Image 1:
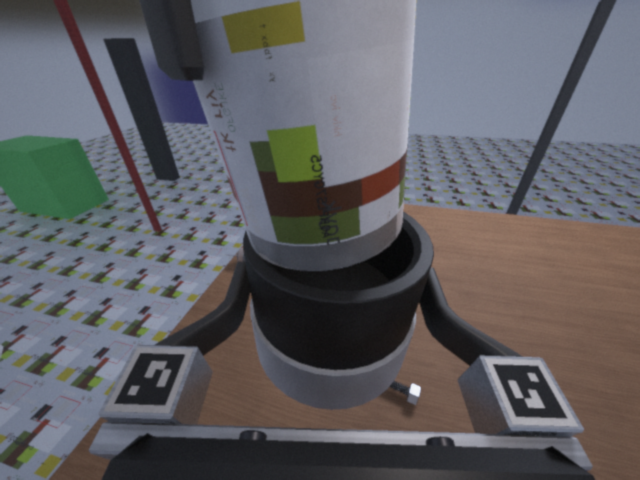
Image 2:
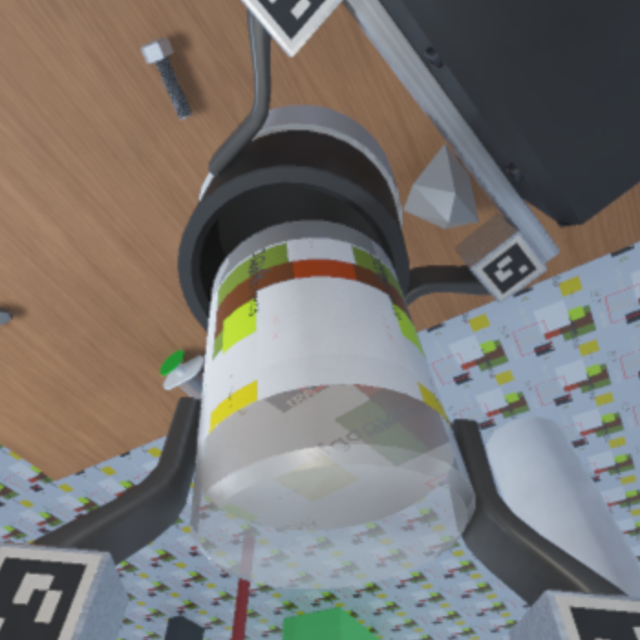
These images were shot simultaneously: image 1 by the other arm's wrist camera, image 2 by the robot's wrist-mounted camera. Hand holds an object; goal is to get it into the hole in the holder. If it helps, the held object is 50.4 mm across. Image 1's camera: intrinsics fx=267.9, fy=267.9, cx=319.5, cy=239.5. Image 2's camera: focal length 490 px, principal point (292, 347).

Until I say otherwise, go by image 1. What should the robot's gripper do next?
Swing the object's rear end 9 degrees to the right, pivoting on its leading end. Move the object 0.0045 m to the right and 0.0011 m further from the camera. Then guide it straight in.
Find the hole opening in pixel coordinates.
(337, 232)
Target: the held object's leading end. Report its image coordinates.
(324, 224)
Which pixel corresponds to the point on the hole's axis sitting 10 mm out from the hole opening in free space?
(339, 206)
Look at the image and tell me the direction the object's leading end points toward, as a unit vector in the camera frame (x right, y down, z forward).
[0.13, 0.80, 0.59]
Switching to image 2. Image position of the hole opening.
(291, 283)
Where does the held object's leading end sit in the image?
(304, 298)
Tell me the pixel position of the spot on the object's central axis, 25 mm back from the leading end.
(312, 363)
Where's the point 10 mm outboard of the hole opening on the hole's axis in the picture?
(289, 302)
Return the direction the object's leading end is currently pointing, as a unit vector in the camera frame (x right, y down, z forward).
[-0.06, -0.69, 0.72]
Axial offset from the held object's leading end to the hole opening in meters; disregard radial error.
0.0037 m
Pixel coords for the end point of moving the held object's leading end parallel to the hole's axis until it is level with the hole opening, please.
(305, 291)
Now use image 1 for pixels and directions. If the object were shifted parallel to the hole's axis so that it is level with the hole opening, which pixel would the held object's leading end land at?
(324, 233)
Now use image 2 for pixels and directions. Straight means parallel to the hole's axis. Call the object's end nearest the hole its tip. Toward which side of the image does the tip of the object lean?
Left
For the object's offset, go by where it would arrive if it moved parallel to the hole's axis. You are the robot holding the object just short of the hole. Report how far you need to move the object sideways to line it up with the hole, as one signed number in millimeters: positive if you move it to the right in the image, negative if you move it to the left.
-4.0 mm
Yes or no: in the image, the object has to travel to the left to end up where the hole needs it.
Yes
